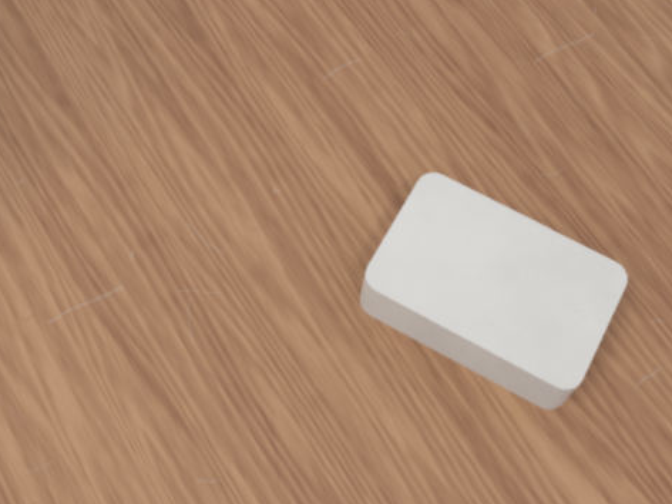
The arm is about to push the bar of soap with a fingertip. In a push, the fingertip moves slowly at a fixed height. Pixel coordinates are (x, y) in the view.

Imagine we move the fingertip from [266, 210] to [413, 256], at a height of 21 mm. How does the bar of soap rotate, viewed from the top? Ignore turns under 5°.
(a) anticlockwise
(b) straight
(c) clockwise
b
